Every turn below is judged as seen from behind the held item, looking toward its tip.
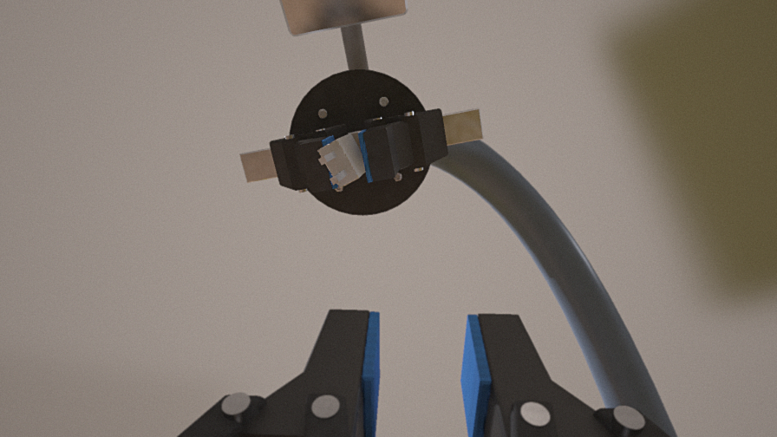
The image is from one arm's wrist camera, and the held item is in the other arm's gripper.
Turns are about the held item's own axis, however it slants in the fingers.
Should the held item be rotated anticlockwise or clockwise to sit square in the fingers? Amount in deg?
anticlockwise, 19°
